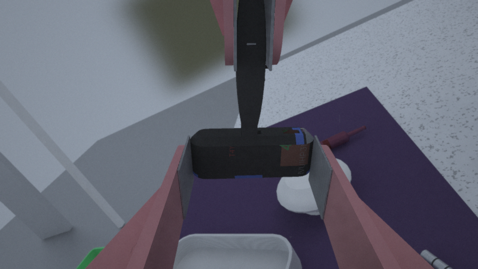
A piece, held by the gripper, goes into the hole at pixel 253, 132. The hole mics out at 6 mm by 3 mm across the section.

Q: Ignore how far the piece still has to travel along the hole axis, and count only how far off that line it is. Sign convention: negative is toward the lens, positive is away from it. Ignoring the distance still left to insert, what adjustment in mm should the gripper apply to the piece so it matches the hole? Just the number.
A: 9
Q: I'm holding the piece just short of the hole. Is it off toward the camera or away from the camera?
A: It's off toward the camera.
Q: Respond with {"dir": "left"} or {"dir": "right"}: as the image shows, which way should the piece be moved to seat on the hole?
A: {"dir": "right"}
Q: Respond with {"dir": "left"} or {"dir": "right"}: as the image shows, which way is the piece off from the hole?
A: {"dir": "left"}
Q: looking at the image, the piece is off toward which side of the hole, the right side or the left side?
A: the left side
